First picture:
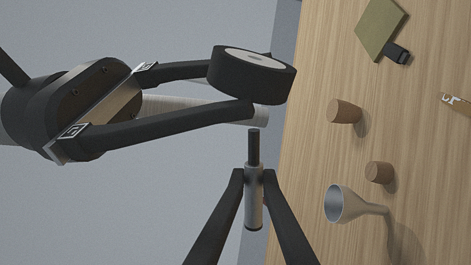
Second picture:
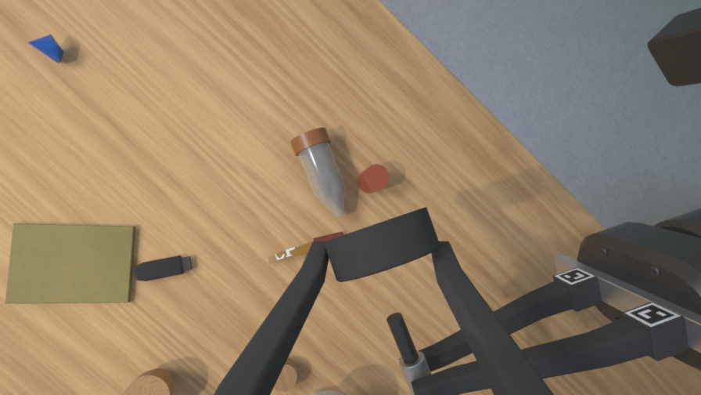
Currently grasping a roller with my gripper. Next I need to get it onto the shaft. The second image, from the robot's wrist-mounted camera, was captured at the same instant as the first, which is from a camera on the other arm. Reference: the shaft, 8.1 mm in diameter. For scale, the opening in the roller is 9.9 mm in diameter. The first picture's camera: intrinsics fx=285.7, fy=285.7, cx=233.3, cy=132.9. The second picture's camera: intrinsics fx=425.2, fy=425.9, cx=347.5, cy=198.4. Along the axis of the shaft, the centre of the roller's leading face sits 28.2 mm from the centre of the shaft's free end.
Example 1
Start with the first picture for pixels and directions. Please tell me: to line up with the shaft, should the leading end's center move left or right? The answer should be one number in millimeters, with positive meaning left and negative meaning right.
-4.7

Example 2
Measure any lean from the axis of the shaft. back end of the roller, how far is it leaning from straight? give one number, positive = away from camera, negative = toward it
-5.1°

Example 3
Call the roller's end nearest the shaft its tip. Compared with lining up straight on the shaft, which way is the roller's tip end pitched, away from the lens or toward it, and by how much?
Away from the lens, 5.1°

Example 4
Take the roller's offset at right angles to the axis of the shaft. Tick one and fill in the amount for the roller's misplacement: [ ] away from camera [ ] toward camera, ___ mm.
Toward camera, 6.6 mm

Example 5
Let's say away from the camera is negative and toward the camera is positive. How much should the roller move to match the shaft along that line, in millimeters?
-6.6 mm

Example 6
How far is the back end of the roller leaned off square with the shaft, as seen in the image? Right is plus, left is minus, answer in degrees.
16.3°

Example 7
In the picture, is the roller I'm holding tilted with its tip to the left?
Yes
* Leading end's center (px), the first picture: (246, 89)
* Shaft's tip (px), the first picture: (253, 129)
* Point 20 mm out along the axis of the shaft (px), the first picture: (253, 100)
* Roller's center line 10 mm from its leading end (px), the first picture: (251, 73)
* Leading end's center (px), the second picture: (388, 264)
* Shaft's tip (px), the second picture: (394, 317)
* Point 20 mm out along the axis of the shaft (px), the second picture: (379, 281)
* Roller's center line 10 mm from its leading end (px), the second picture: (381, 243)
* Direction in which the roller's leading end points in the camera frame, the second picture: [0.32, 0.94, -0.08]
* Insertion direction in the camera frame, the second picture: [0.37, 0.91, 0.21]
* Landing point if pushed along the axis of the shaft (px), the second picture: (409, 315)
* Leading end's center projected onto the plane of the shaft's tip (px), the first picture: (246, 133)

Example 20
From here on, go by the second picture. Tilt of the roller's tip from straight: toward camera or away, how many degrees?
Toward, 16.8°
